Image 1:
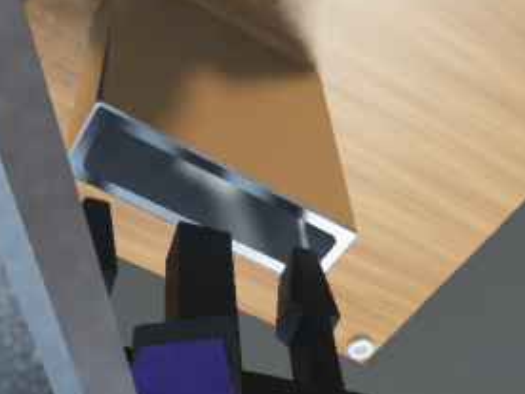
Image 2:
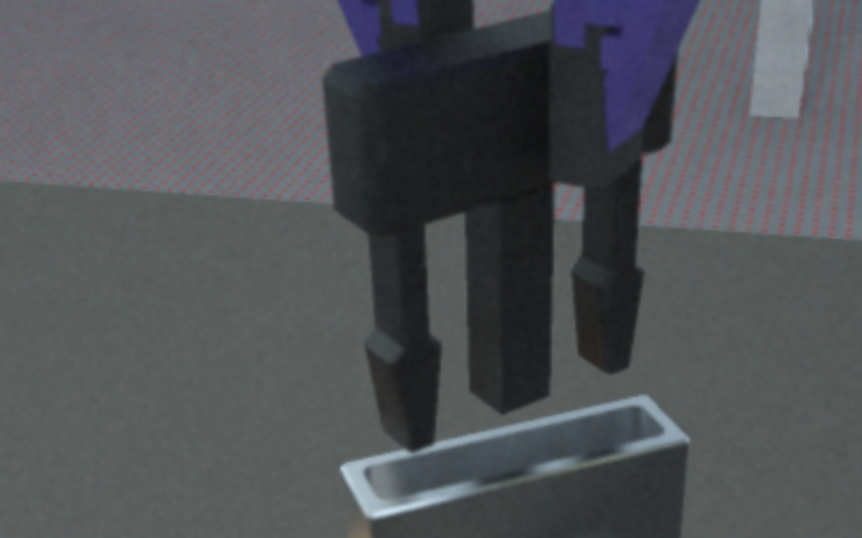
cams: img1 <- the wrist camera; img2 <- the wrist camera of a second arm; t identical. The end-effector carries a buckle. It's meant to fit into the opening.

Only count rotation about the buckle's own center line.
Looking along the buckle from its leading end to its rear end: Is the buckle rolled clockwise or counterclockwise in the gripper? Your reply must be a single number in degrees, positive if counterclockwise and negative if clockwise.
25
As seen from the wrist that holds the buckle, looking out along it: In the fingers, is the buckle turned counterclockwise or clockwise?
clockwise
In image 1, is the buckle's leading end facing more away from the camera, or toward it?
away
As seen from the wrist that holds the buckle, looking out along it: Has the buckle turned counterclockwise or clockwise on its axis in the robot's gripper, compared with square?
clockwise
